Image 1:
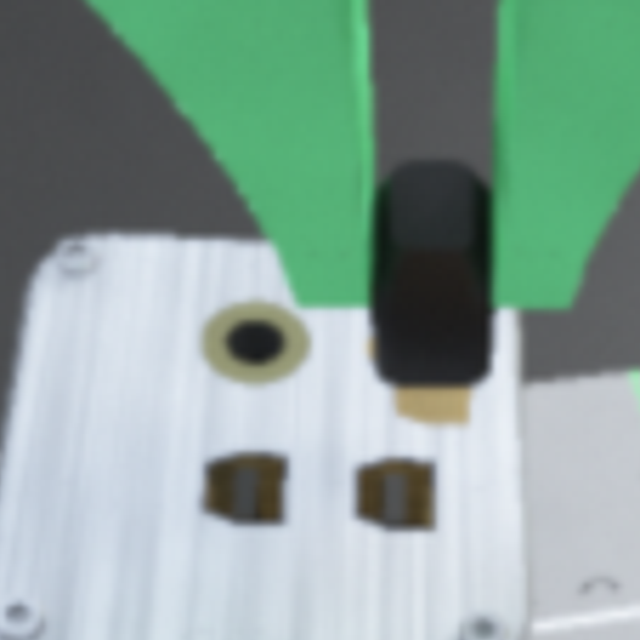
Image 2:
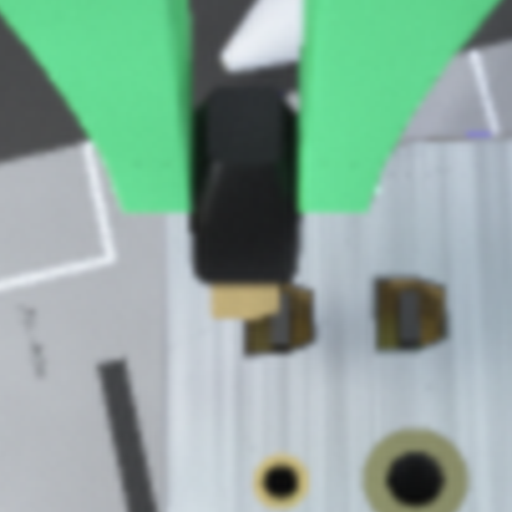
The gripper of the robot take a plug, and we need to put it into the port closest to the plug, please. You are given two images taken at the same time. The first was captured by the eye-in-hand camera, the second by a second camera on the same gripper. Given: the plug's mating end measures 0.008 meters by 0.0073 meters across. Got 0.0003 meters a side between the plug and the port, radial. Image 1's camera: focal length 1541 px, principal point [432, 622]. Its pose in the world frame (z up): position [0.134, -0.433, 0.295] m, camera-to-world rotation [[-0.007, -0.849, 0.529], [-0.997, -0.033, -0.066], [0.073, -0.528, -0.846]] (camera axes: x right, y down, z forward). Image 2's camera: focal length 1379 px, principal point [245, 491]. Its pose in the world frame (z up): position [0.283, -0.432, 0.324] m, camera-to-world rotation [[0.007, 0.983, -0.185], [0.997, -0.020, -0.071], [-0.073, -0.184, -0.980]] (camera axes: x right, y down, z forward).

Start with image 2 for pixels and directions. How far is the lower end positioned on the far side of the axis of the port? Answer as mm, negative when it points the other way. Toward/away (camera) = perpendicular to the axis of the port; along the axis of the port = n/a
-0.9
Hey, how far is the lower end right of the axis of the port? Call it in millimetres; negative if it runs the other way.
-3.2
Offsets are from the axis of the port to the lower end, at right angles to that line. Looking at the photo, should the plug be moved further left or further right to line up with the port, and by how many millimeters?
Further right, 3.2 mm
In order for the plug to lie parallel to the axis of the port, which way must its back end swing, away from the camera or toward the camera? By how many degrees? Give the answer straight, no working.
9.8 degrees toward
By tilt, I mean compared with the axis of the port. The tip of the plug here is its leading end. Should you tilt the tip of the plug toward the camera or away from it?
away
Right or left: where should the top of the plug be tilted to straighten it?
left
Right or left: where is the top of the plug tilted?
right
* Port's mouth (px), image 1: [394, 493]
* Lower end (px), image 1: [432, 390]
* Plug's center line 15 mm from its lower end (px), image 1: [432, 305]
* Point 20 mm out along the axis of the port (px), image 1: [405, 366]
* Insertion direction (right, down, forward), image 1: [-0.07, 0.53, 0.85]
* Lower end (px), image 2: [245, 288]
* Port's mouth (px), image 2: [279, 317]
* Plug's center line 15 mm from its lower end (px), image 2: [245, 213]
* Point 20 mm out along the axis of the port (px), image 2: [269, 259]
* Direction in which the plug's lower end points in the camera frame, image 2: [0.00, 0.36, 0.93]
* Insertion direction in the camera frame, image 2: [0.07, 0.18, 0.98]
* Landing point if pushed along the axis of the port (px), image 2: [254, 329]
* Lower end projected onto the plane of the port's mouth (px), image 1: [422, 484]
